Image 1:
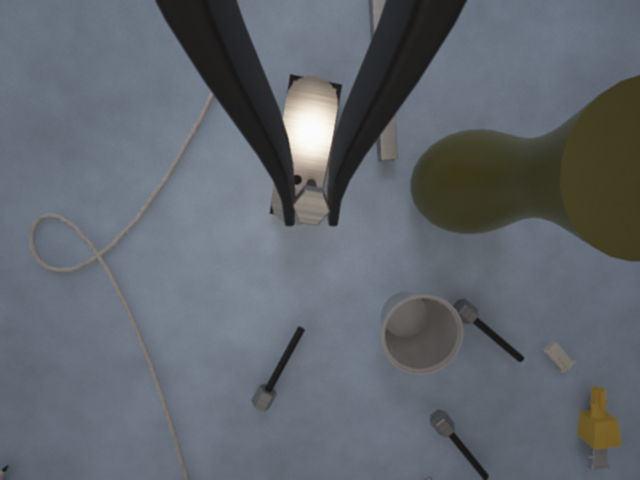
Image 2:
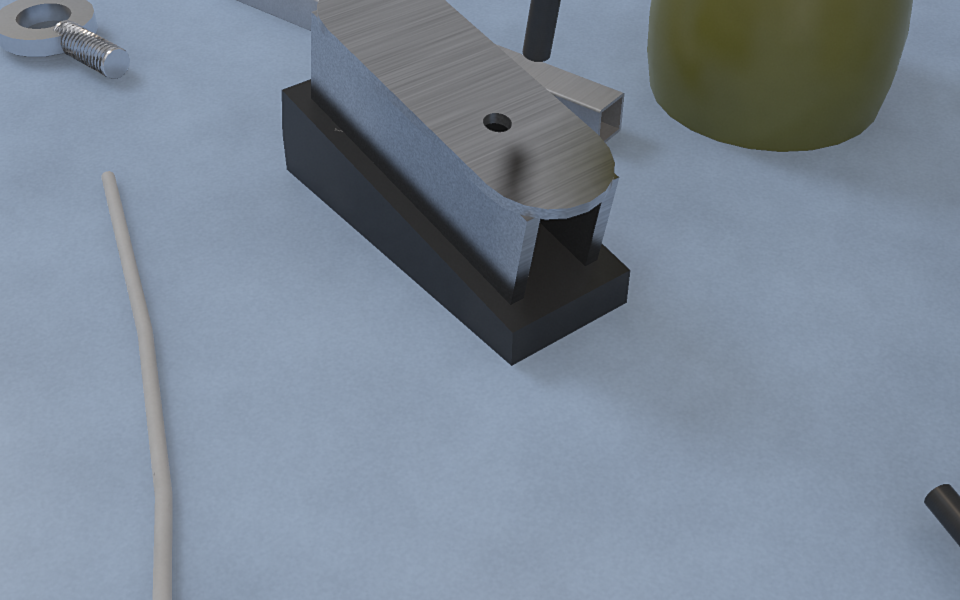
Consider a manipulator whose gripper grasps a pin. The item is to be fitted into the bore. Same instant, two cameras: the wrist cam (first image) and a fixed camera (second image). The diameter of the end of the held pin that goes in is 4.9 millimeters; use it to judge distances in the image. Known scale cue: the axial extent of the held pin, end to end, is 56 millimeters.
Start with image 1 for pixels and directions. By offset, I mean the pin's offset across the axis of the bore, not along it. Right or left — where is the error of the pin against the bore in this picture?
Right
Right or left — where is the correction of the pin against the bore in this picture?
Left
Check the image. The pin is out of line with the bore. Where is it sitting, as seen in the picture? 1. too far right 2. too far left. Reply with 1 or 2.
1
